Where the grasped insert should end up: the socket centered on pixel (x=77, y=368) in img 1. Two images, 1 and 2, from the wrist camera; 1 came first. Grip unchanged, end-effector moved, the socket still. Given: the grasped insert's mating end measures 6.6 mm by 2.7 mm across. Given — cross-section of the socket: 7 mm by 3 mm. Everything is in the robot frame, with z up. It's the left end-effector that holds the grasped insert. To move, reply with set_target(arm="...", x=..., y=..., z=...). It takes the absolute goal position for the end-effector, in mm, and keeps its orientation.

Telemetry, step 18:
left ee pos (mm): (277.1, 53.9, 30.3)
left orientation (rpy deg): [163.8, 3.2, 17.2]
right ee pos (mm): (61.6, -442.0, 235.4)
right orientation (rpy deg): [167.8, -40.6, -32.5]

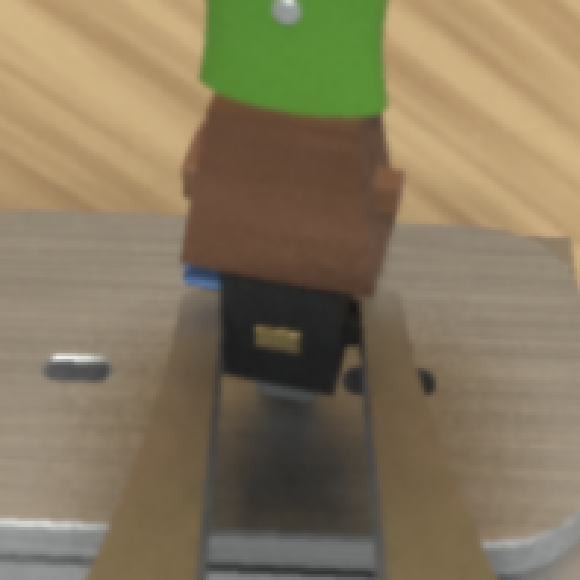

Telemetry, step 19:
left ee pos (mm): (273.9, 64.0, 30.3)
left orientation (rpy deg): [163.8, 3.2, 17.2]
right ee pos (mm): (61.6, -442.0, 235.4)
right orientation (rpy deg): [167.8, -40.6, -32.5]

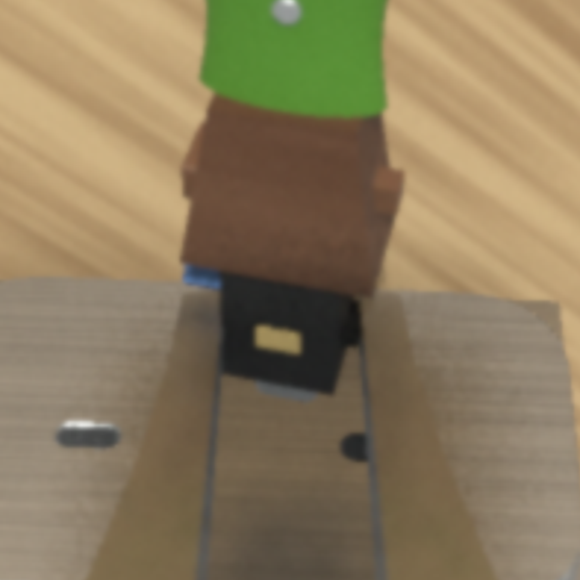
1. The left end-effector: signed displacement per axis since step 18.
(-3.2, 10.1, 0.0)
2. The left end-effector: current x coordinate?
273.9
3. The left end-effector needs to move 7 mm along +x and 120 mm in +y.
set_target(arm="left", x=280.9, y=184.0, z=30.3)
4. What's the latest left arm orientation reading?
[163.8, 3.2, 17.2]
